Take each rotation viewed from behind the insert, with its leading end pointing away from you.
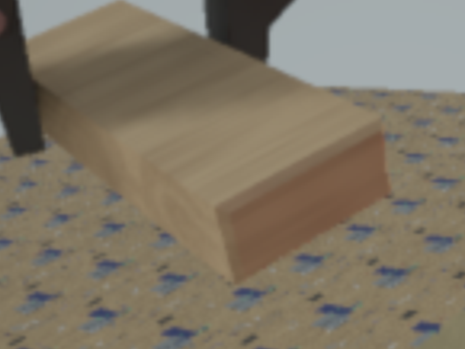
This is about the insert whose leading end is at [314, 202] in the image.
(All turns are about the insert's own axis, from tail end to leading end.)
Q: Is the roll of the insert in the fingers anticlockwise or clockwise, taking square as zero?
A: Clockwise
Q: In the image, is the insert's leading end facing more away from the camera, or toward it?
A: Toward
